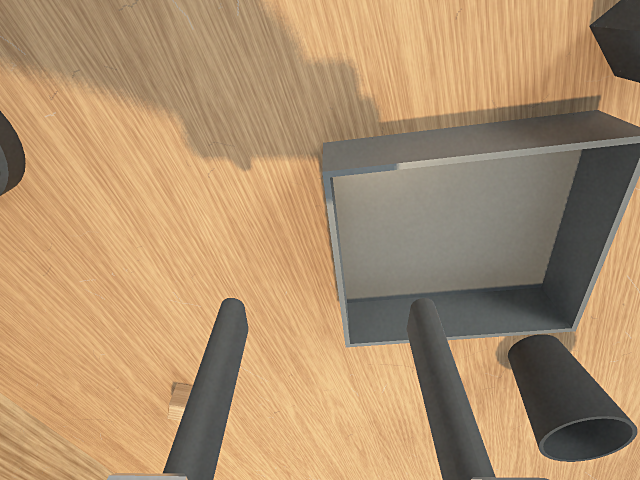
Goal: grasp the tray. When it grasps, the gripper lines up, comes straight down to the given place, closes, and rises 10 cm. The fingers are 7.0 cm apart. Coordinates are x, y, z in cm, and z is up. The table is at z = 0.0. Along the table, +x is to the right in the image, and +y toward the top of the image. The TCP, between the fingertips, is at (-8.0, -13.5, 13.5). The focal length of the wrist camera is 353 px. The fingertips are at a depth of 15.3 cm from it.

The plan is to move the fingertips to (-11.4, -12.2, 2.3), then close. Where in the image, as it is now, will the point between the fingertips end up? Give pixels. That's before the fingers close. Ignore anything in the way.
(276, 179)

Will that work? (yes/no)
no

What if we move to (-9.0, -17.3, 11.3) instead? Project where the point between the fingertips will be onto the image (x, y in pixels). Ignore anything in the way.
(309, 336)

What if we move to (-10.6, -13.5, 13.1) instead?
(268, 310)

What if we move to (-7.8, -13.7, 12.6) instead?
(332, 304)

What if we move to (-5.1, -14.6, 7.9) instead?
(377, 259)
